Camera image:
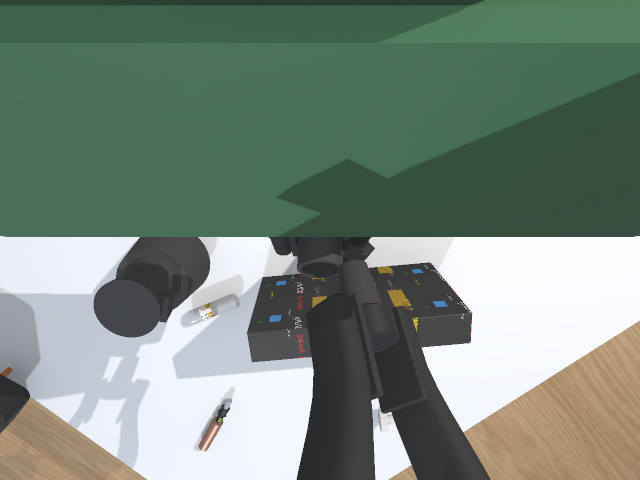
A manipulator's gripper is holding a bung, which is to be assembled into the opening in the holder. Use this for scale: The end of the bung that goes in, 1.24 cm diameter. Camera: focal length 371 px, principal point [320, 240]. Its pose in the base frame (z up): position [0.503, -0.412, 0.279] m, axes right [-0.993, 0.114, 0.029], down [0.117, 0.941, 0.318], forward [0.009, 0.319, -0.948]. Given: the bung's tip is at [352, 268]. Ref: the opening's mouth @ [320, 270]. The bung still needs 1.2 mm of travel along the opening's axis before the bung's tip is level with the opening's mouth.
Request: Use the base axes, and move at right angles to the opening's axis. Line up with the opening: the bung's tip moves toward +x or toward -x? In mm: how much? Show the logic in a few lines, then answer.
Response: Move to the right ≈ -10.8 mm, along [-1.00, 0.07, 0.06]
Move away from the viewer ≈ 3.8 mm, along [0.01, 0.72, -0.69]
x: -10.8 × -1.0 + 3.8 × 0.01 = 10.8 mm
So: +x, 10.8 mm

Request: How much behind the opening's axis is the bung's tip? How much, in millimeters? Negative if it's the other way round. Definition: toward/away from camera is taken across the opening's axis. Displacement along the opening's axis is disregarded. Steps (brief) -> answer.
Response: Leading end at [352, 268], opening at [320, 270]
Gap along the axis ≈ 1.2 mm
Pushed straight in, it lands at [352, 264]
Its miss has a component of 4.5 px toward the viewer
Scale that way ≈ 1.16 px/mm
Offset = 4.5 / 1.16 = 3.9 mm
So: -3.9

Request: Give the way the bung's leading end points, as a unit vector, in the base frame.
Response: [0.06, -0.59, -0.81]

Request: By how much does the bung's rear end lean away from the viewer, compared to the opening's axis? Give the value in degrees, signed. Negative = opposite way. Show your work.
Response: Leading end at [352, 268]
10 mm back along its center line: [358, 294]
If it were straight, that would be at [353, 296]
The difference has a component of 1.4 px toward the viewer
At about 1.03 px/mm, that's 1.4 / 1.03 = 1.4 mm
Its rear end leans asin(1.4 / 10) = 8° that way, so its leading end points away from the viewer
So: -8

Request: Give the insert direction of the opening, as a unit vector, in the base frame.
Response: [-0.09, -0.69, -0.72]

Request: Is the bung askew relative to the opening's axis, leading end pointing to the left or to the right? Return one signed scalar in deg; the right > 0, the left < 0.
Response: -9

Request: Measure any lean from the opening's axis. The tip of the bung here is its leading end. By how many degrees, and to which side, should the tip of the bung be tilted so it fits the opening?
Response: 9° to the right

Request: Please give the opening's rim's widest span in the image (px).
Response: 38 px

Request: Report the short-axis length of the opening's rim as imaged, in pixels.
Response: 15 px

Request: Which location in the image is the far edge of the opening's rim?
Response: [321, 277]

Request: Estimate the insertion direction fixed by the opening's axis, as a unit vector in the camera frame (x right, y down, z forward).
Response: [-0.01, -0.89, 0.46]

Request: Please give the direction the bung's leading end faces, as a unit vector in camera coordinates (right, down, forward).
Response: [-0.15, -0.80, 0.58]

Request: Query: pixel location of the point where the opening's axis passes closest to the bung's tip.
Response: [320, 273]
